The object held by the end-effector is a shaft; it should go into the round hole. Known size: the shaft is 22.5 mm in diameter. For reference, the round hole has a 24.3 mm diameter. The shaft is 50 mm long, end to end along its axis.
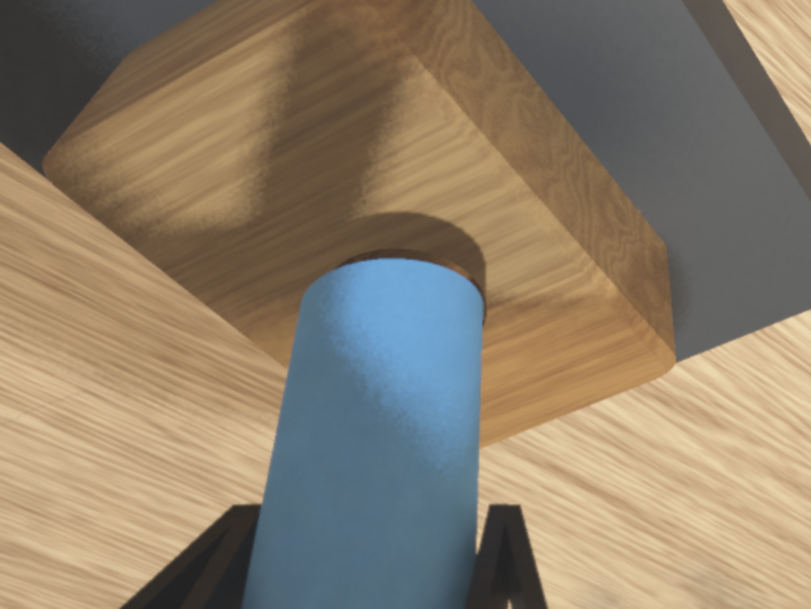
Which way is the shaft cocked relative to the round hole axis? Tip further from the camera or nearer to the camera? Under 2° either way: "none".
Nearer

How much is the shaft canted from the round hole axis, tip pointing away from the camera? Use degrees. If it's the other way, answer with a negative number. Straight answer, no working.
-8

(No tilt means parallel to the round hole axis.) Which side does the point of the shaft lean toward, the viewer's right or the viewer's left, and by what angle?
The viewer's left, 7°

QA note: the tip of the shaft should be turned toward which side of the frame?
Right

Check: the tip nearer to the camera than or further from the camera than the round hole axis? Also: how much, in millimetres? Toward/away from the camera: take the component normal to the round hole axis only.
13 mm nearer

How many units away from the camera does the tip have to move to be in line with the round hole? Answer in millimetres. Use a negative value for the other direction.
13
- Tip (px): [393, 309]
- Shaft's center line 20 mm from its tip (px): [376, 472]
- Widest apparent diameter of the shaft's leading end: 181 px
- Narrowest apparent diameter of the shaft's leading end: 95 px
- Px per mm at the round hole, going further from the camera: 4.6

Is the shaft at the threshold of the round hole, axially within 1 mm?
No
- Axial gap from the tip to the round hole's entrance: 12 mm
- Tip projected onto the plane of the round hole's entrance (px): [410, 242]
